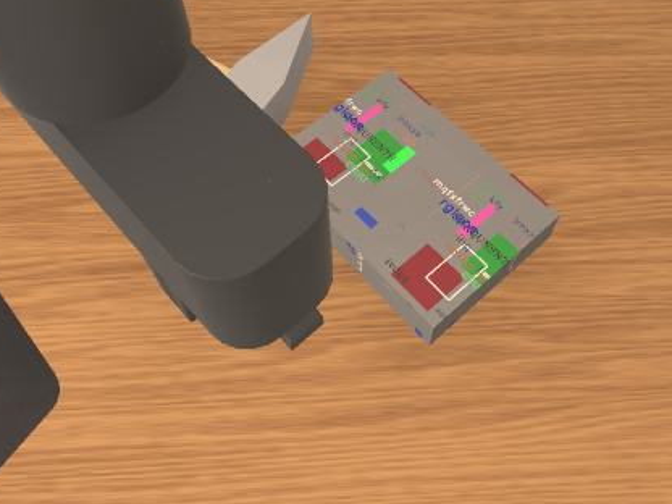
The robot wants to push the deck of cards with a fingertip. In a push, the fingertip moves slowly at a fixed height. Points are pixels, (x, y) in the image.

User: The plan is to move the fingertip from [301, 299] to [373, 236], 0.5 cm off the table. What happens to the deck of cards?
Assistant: It slides along with almost no turn.
